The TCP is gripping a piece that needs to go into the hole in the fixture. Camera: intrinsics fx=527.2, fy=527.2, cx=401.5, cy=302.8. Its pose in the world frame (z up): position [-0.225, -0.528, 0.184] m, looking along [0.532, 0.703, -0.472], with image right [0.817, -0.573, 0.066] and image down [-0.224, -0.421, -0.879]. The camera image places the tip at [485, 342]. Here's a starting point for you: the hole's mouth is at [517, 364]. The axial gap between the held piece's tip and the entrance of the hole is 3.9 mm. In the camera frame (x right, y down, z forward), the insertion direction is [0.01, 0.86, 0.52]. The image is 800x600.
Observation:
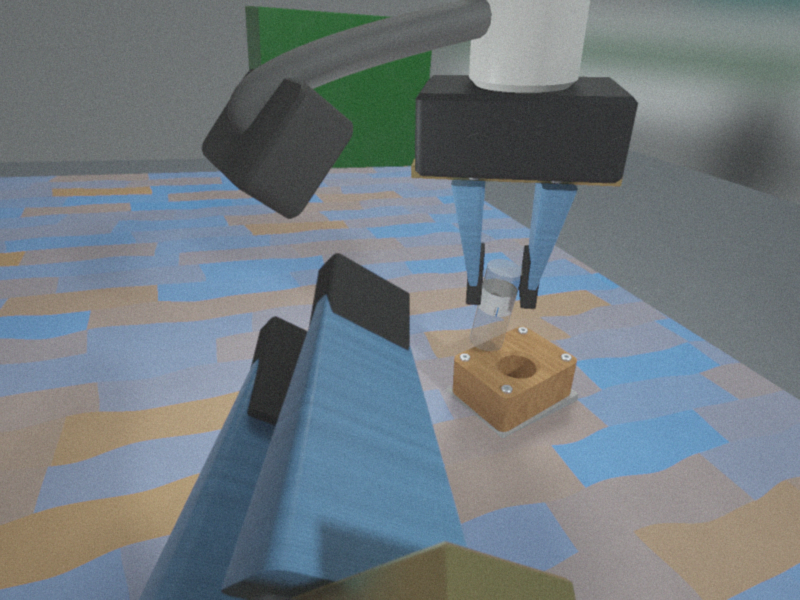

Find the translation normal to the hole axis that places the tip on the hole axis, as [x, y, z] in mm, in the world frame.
[3.8, -21.3, 0.3]

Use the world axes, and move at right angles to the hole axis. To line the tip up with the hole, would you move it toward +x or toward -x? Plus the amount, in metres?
+x, 0.0038 m

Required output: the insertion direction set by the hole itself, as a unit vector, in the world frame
[0.09, 0.00, -1.00]

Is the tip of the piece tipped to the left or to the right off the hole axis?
Left

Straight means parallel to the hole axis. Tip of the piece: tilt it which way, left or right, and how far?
7.9° to the right

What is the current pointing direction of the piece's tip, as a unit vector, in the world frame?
[0.00, 0.11, -0.99]

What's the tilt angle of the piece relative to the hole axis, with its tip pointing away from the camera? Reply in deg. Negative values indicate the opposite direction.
+0.3

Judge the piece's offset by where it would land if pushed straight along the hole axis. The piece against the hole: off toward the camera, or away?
away

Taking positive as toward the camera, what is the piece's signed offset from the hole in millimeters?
-11.5 mm

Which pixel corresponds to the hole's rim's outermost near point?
[516, 376]

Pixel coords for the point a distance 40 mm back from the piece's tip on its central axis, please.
[501, 281]

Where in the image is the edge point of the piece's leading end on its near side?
[484, 350]

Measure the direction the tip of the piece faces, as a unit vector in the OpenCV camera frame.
[-0.12, 0.83, 0.54]

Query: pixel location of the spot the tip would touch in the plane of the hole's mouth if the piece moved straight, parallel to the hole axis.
[485, 347]

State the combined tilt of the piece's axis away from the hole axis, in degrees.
7.9 degrees
